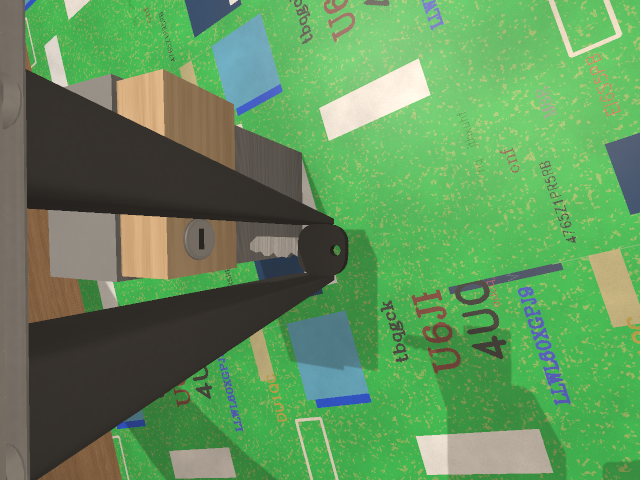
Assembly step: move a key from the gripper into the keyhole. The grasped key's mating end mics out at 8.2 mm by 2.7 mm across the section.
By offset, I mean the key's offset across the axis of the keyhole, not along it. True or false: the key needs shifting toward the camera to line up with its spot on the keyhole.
True

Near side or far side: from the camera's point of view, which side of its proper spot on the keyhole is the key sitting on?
Far side

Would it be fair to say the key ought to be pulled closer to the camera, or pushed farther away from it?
pulled

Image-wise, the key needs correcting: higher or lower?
Higher

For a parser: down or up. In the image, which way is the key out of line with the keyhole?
down

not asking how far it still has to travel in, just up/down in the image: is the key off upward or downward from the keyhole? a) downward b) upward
a
